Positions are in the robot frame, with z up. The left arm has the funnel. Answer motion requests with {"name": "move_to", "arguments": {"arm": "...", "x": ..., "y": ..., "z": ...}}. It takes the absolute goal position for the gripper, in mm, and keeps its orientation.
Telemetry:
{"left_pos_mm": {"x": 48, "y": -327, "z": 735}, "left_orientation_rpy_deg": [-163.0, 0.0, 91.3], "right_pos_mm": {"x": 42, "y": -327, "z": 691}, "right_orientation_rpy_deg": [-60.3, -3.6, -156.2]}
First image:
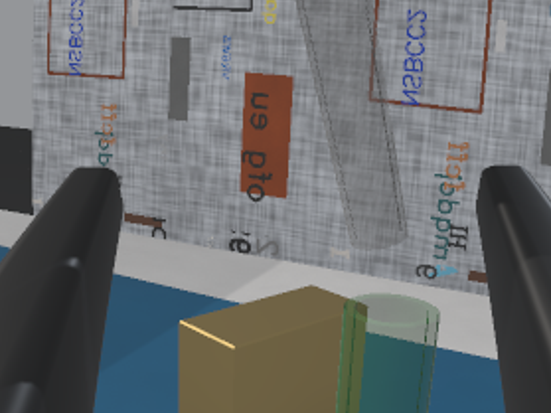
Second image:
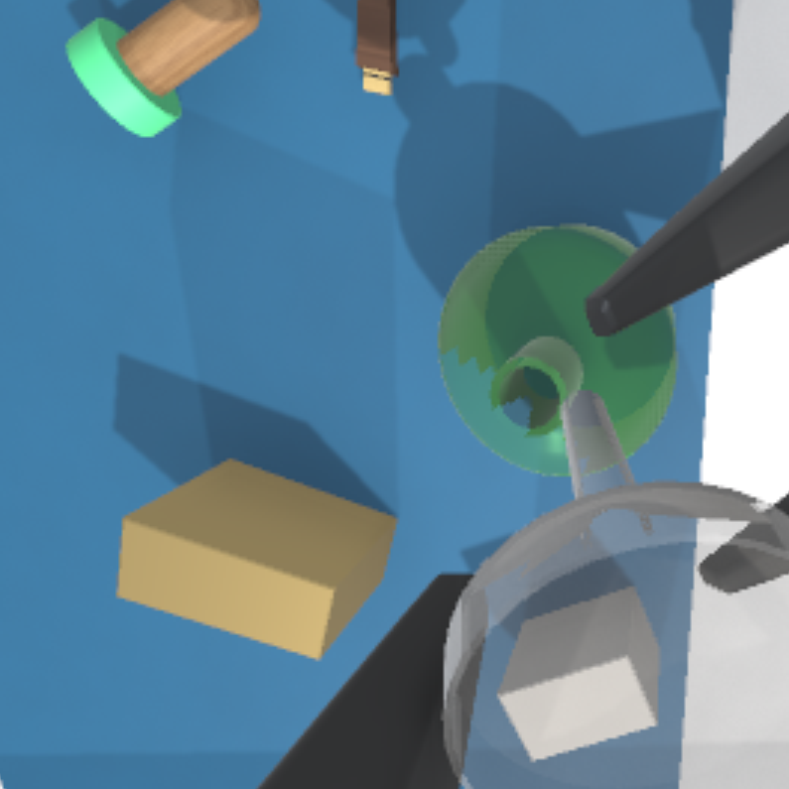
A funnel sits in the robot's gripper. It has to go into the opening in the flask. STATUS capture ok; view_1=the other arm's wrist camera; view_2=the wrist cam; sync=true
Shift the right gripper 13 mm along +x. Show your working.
Now at {"x": 42, "y": -327, "z": 691}
Move by {"x": 13, "y": 0, "z": 0}
x: 42 + 13 = 55
y: -327 + 0 = -327
z: 691 + 0 = 691
=> {"name": "move_to", "arguments": {"arm": "right", "x": 55, "y": -327, "z": 691}}
